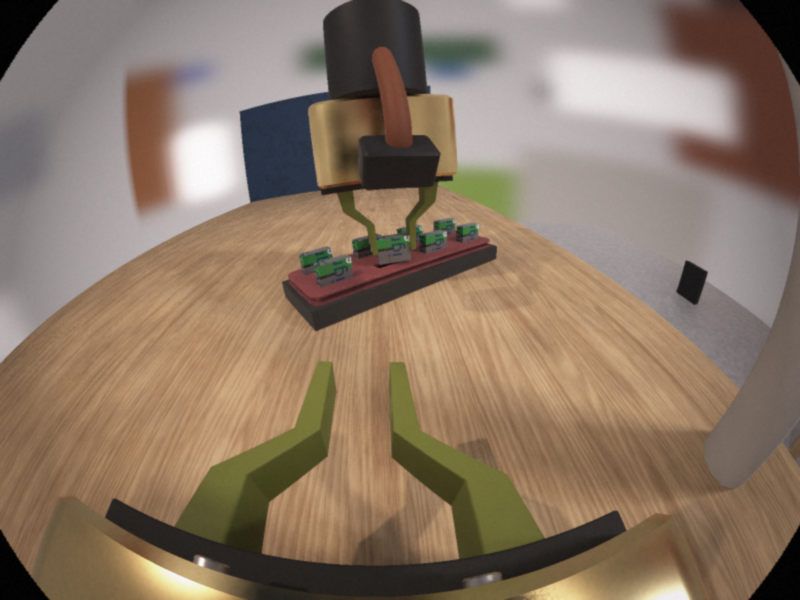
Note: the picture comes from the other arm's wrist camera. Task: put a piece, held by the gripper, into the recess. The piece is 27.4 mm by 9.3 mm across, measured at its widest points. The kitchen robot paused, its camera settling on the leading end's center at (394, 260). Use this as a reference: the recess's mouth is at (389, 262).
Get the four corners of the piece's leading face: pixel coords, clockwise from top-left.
(377, 261), (408, 256), (411, 260), (379, 265)

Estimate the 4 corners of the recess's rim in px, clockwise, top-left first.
(372, 265), (398, 257), (406, 260), (379, 268)

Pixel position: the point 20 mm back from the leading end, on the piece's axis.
(392, 238)

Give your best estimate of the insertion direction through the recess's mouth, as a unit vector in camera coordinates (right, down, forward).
[0.05, 0.88, 0.48]

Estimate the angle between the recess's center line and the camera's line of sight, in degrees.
70 deg

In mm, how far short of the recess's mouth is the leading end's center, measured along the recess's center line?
2 mm

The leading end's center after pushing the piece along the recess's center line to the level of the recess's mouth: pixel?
(394, 262)

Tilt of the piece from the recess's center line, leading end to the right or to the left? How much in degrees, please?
Right, 2 deg

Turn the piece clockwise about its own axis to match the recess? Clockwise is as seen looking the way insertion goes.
No

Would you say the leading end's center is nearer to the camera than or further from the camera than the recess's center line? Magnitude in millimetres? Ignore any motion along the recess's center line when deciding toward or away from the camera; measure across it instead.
Can't tell exactly from this view: probably between 6 mm nearer and 6 mm further. I'd look again from closer, or from another side.

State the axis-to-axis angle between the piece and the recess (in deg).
2 deg
